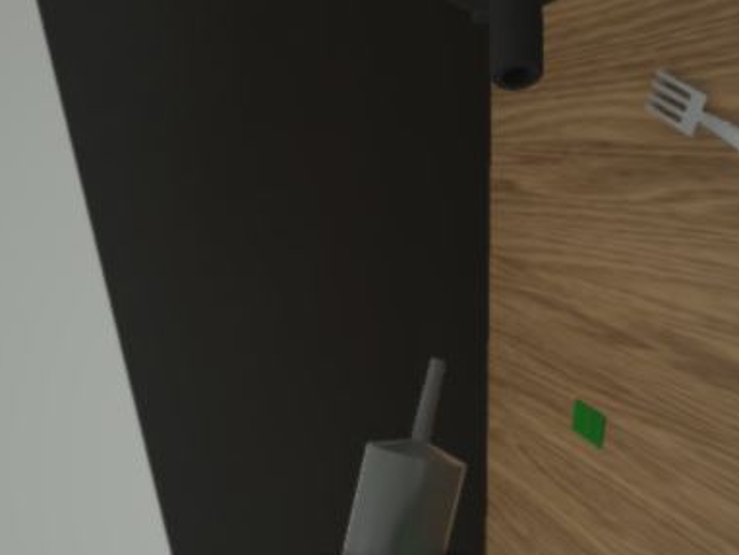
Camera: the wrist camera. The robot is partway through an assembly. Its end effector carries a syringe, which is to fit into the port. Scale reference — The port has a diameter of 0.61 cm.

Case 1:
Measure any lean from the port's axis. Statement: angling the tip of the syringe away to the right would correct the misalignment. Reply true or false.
false
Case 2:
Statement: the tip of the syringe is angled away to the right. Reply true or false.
true
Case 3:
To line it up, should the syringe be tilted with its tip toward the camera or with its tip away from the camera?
Tilt it 5.0° with its tip away from the camera.
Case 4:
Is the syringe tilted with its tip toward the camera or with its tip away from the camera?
It's tilted 5.0° with its tip toward the camera.
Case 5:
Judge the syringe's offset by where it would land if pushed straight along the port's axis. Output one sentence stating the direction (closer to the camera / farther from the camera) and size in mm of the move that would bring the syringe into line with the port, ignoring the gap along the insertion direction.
Move it 19.3 mm closer to the camera.
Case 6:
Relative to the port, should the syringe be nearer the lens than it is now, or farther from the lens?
Nearer
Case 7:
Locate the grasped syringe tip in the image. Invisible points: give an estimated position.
(438, 359)
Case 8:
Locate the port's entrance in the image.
(517, 76)
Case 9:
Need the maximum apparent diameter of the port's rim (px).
32 px
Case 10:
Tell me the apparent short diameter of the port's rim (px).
18 px
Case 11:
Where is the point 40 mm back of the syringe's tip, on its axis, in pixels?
(399, 528)
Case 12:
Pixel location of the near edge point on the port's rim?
(518, 67)
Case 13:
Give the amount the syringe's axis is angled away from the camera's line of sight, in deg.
86.0°
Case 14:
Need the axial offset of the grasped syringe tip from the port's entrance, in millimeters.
51.9 mm
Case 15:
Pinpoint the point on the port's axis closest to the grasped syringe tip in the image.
(521, 339)
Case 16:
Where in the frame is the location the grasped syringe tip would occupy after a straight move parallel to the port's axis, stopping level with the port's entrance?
(435, 134)
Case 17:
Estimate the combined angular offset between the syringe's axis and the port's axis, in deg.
15.0°
